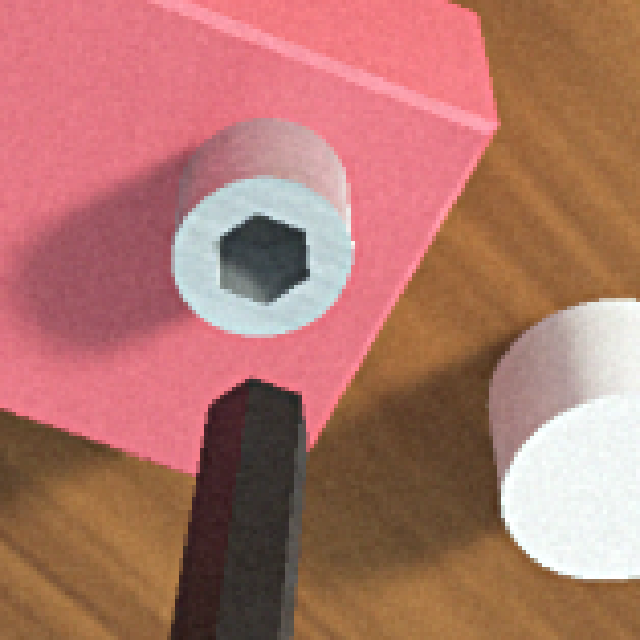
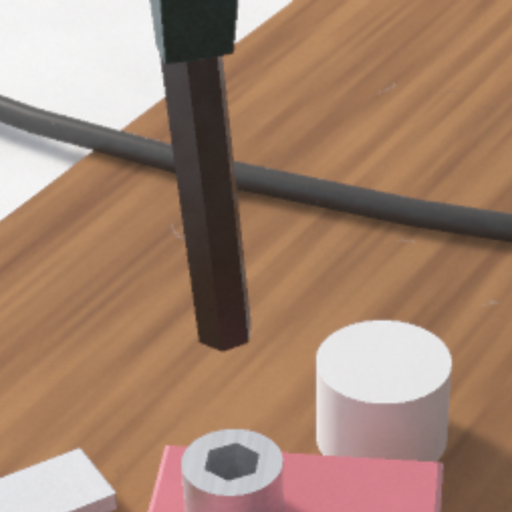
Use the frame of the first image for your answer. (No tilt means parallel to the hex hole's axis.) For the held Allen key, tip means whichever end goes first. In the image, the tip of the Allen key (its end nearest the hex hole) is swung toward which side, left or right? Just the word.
right
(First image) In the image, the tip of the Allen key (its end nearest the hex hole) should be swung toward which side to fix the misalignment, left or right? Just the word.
left
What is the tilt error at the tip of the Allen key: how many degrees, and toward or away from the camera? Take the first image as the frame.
4° away from the camera
